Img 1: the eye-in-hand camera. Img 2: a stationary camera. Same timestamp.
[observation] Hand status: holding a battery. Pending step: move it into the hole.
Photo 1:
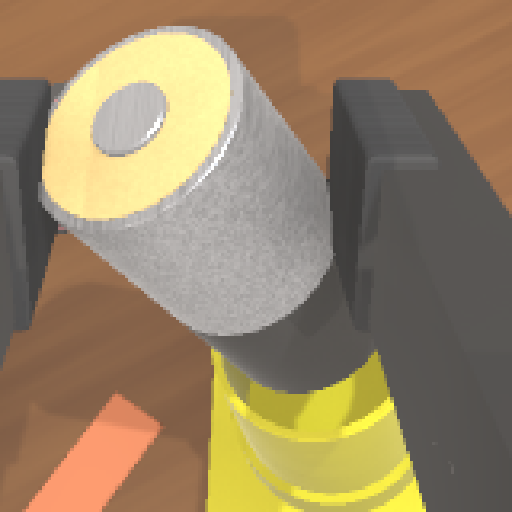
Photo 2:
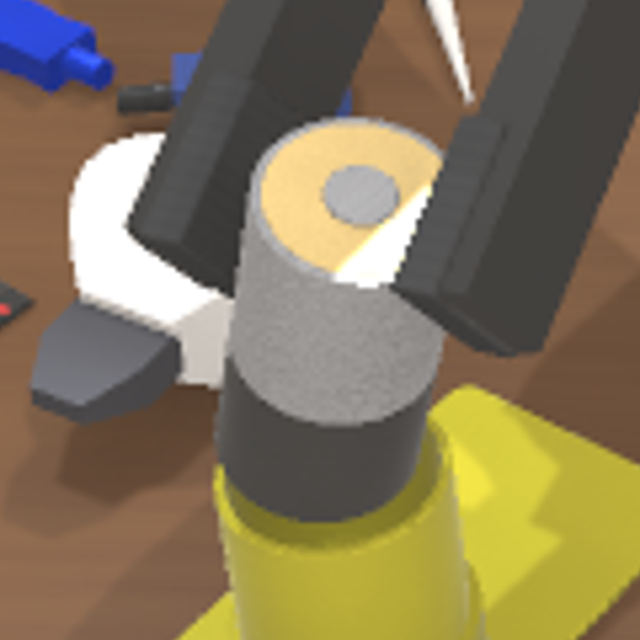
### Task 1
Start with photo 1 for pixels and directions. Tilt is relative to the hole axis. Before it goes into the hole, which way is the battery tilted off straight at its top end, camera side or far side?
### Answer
Far side
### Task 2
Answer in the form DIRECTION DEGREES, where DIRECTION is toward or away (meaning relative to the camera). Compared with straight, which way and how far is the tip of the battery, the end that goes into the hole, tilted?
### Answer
toward 3
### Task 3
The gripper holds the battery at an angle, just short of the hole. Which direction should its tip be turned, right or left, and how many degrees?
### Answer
Left, 16 degrees
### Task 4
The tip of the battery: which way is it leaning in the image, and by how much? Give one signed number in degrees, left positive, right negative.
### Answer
-16°
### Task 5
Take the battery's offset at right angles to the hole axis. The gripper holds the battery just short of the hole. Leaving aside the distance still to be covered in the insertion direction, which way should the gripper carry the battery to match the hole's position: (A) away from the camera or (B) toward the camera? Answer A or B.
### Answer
B
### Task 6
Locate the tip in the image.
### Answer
(306, 305)
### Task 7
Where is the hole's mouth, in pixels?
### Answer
(312, 338)
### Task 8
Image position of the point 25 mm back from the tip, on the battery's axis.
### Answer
(247, 243)
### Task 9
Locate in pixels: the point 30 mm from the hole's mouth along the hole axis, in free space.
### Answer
(292, 262)
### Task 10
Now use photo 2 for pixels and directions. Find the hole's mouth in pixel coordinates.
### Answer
(333, 470)
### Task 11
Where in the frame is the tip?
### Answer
(317, 440)
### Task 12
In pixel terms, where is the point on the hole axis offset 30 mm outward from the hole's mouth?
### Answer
(313, 334)
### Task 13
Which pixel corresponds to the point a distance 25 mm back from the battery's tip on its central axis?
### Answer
(334, 345)
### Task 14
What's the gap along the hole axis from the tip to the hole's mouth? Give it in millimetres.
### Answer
9 mm
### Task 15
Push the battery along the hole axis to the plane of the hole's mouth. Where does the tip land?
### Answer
(323, 479)
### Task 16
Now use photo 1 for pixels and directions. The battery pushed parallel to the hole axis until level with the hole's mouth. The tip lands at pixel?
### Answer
(311, 326)
